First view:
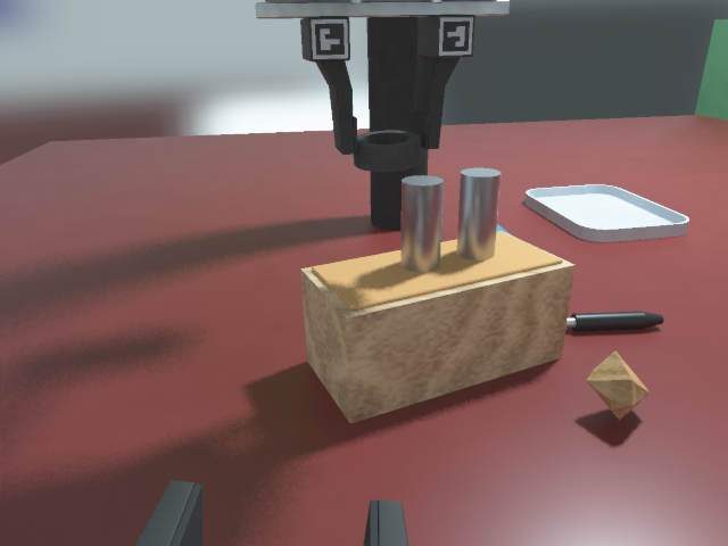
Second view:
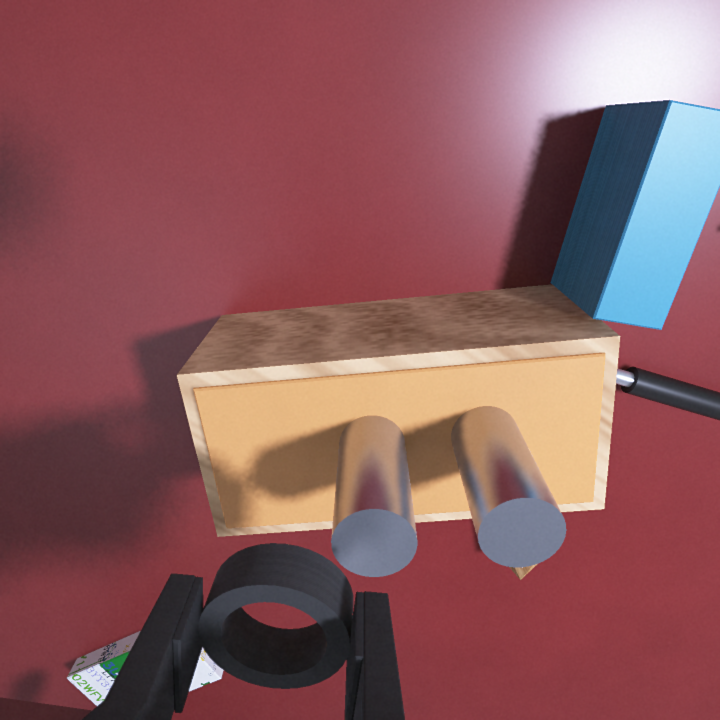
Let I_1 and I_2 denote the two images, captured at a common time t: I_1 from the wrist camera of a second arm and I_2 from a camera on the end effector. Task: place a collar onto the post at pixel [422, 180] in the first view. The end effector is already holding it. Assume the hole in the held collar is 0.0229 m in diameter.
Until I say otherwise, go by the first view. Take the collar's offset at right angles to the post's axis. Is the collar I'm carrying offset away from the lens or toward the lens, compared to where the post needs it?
It's offset toward the lens.
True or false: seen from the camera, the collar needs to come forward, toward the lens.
False
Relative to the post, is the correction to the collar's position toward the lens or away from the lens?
Away from the lens
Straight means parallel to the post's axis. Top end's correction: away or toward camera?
away
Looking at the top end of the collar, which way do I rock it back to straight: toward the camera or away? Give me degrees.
Away from the camera, 4°
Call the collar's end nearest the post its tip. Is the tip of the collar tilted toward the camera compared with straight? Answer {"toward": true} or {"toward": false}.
{"toward": false}
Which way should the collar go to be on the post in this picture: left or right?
right
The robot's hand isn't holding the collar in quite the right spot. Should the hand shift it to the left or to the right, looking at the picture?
It should shift it to the right.
